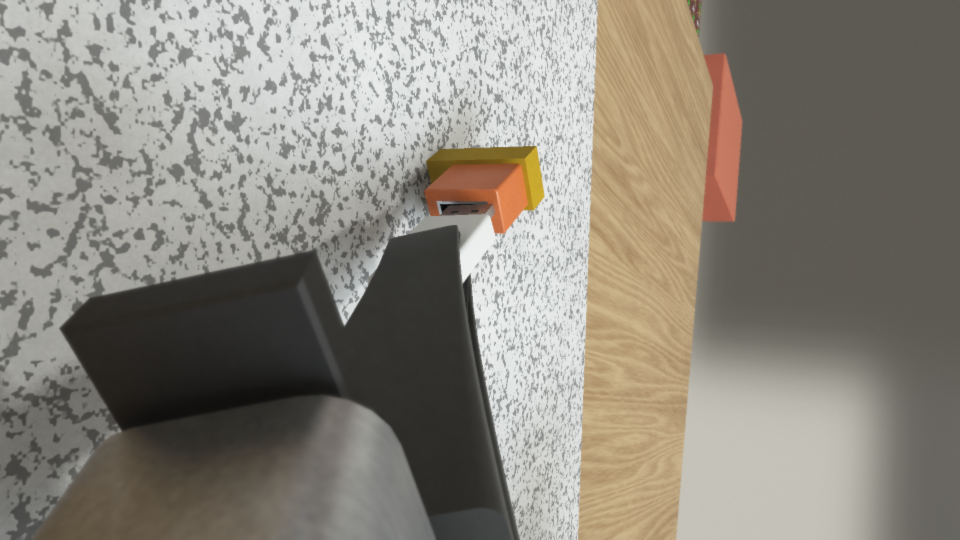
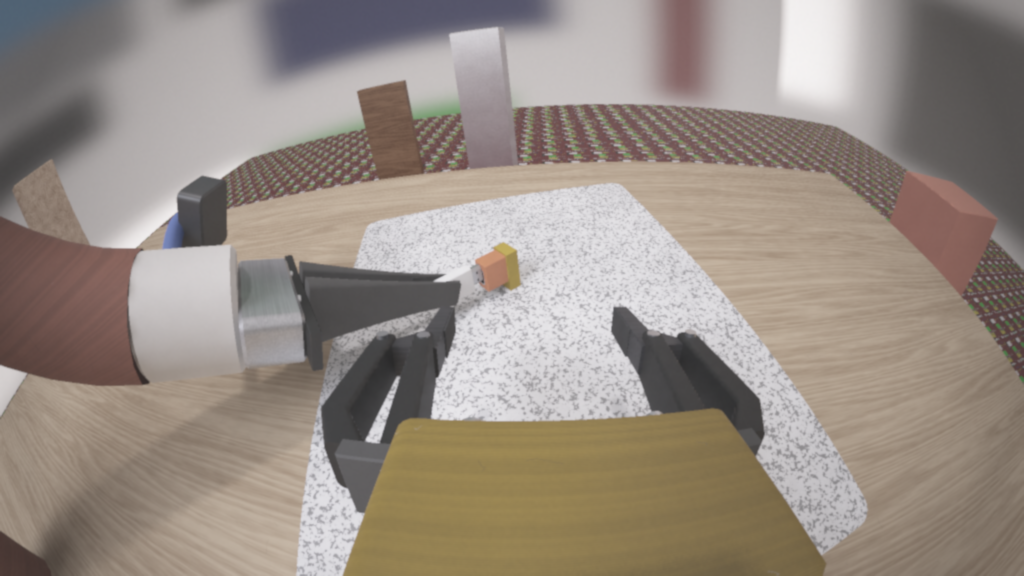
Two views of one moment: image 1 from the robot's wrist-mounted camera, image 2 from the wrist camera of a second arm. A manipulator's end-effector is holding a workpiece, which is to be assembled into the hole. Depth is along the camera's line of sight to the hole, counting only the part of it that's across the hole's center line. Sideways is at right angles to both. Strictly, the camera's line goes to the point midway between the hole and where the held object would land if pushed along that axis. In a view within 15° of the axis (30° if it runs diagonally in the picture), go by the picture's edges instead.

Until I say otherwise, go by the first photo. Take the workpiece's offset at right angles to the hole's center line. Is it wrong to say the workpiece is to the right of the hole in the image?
No

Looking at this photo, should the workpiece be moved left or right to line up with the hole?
It should be moved left.

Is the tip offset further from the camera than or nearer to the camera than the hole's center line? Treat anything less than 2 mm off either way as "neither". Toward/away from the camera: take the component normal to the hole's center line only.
nearer
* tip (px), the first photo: (472, 211)
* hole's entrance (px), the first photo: (463, 211)
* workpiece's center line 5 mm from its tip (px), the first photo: (465, 220)
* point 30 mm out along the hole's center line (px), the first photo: (412, 264)
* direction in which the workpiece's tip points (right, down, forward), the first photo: [0.38, -0.54, 0.75]
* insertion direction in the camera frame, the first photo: [0.41, -0.50, 0.76]
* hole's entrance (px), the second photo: (481, 276)
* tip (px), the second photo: (480, 272)
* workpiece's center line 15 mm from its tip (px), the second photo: (463, 281)
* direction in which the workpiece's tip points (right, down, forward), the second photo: [0.76, -0.45, 0.47]
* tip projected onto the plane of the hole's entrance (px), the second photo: (480, 272)
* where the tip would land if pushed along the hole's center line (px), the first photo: (473, 211)
